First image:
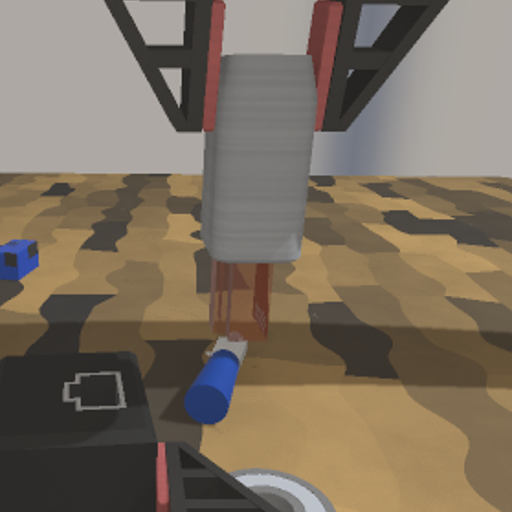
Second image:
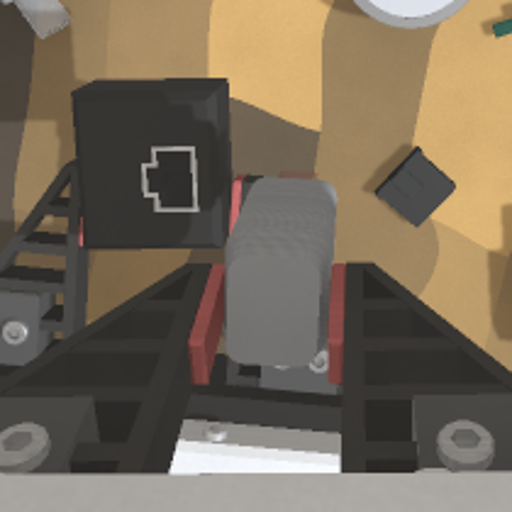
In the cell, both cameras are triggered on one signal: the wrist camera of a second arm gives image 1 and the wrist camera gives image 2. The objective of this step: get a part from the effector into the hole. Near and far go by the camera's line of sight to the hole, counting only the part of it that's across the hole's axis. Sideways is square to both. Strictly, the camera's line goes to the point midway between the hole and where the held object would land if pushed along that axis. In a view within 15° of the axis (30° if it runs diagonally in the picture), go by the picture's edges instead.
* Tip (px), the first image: (240, 328)
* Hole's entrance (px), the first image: (99, 389)
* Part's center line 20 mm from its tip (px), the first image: (249, 220)
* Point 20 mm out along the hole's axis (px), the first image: (97, 288)
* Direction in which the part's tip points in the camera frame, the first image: [0.00, 0.93, 0.37]
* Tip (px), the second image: (298, 201)
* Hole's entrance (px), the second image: (175, 179)
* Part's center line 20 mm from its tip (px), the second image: (289, 240)
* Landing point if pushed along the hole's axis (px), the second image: (303, 182)
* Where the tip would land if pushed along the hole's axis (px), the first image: (236, 385)

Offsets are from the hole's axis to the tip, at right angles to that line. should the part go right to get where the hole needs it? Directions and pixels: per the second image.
no

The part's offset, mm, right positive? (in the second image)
23.1 mm

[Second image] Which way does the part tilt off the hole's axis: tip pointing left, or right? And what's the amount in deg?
0.0°

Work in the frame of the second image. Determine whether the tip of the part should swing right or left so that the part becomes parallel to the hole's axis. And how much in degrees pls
0.0°

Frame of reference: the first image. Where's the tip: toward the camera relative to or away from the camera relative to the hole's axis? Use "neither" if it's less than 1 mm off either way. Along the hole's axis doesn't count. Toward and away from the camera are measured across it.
Away
